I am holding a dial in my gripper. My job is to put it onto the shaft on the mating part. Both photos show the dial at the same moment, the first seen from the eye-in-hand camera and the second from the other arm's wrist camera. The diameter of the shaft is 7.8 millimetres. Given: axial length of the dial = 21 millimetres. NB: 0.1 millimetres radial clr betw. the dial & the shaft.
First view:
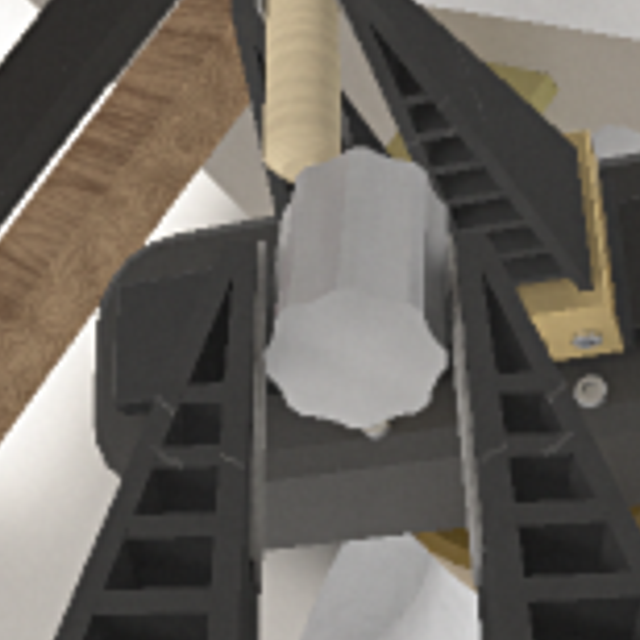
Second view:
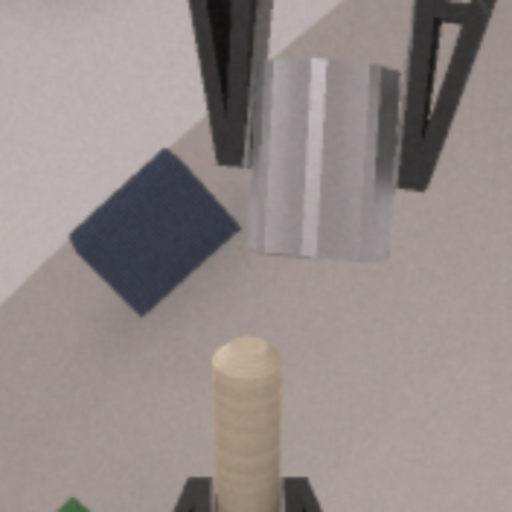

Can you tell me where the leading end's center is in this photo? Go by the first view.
x=365, y=215
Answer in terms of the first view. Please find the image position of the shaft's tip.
x=302, y=171
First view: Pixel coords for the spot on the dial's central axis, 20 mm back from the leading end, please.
x=354, y=356
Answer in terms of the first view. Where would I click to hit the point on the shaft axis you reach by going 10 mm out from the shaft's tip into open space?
x=302, y=257
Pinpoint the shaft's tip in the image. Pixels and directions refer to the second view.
x=247, y=346
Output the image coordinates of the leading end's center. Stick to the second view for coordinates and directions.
x=318, y=254
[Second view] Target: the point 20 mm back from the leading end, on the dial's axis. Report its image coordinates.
x=328, y=72
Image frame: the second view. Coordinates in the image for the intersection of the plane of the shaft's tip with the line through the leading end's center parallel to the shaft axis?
x=315, y=327
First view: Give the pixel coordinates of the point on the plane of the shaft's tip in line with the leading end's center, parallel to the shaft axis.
x=363, y=134
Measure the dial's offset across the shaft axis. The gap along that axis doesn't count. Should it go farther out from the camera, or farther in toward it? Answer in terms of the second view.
Farther in toward the camera, 4 mm.
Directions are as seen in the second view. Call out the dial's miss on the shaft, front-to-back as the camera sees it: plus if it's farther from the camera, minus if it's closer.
+4 mm
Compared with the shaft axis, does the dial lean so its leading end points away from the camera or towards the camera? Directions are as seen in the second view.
towards
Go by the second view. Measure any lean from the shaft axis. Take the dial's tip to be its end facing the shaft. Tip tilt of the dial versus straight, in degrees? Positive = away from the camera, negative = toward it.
-22°
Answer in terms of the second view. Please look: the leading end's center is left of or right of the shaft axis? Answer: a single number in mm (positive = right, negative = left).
+7
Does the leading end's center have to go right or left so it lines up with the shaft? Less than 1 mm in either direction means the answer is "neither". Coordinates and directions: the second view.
left
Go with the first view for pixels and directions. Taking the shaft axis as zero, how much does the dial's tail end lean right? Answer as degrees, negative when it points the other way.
-4
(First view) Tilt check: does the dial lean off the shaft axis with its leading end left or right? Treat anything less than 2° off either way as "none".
right
